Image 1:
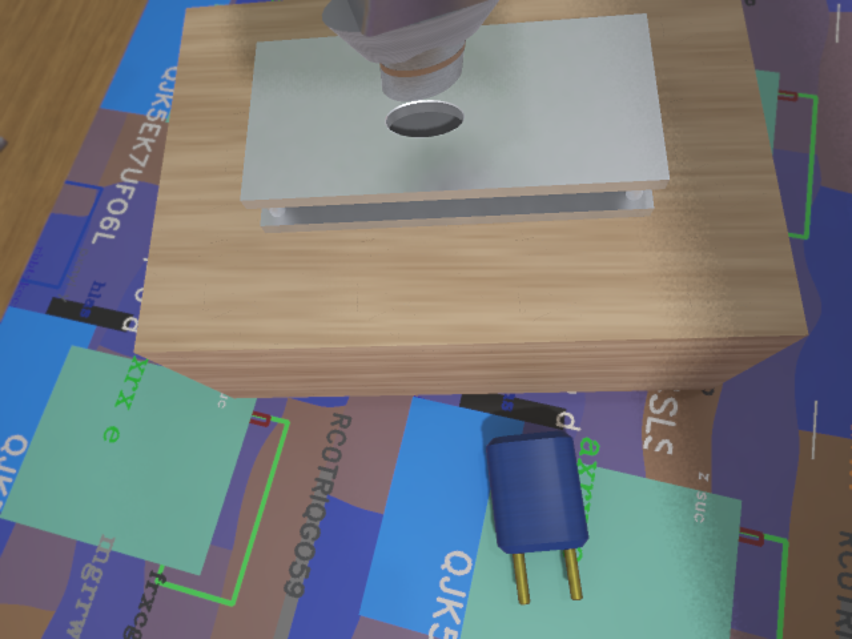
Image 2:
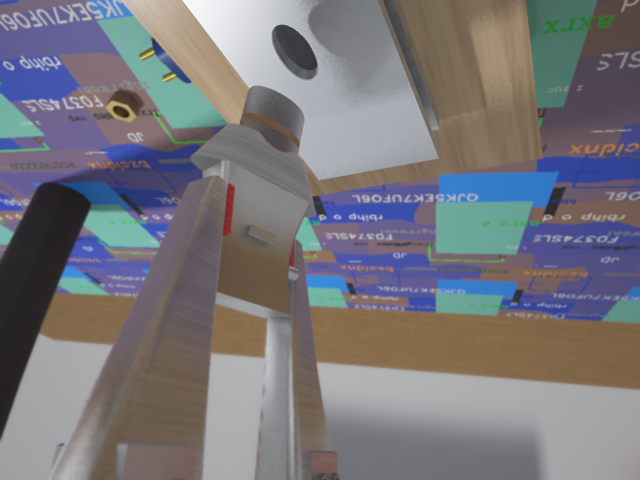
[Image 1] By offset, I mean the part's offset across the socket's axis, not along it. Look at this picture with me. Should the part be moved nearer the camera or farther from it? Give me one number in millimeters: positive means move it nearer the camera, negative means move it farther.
-3.8 mm
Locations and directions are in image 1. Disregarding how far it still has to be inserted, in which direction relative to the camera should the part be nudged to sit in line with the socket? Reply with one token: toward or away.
away
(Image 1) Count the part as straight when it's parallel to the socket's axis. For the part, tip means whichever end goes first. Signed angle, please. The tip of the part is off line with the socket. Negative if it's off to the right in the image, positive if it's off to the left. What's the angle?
6°
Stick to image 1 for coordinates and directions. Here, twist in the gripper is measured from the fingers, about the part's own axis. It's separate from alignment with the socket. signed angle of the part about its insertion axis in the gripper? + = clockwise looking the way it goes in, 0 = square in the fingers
-21°
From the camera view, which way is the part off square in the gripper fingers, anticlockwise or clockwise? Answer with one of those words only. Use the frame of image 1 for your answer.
anticlockwise
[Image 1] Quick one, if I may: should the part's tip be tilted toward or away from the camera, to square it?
Toward
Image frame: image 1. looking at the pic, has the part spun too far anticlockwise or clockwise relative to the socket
anticlockwise
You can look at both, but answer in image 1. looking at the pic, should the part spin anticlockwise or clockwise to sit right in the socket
clockwise
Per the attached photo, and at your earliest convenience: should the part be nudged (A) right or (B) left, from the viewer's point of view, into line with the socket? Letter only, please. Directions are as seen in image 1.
B
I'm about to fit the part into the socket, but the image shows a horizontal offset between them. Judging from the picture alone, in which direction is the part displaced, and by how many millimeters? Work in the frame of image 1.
Right, 1.0 mm.
